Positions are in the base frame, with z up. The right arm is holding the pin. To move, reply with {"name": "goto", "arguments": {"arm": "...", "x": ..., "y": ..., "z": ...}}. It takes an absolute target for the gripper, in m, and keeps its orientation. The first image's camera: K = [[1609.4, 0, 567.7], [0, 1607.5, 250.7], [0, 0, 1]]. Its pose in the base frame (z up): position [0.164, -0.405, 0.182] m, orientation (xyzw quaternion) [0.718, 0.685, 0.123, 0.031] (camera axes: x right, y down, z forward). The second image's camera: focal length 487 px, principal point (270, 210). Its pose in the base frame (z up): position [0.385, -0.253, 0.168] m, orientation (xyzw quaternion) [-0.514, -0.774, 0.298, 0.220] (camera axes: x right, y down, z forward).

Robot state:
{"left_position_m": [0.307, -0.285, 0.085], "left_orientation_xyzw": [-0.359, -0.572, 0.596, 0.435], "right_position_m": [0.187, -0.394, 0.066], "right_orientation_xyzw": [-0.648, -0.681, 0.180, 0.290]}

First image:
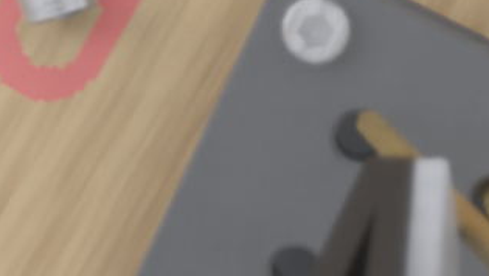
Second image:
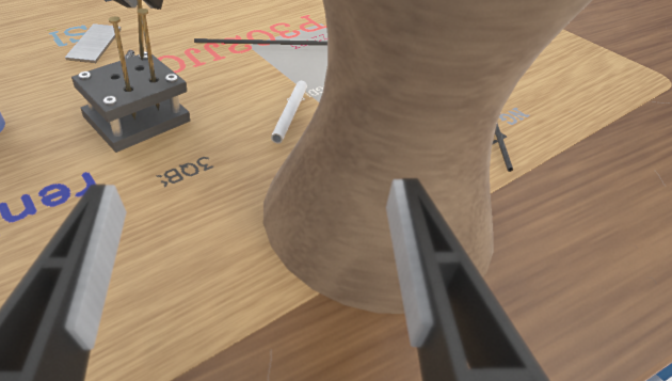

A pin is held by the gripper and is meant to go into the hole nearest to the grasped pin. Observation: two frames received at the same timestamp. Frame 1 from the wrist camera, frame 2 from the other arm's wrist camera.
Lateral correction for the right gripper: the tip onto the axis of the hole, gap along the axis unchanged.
{"name": "goto", "arguments": {"arm": "right", "x": 0.190, "y": -0.394, "z": 0.066}}
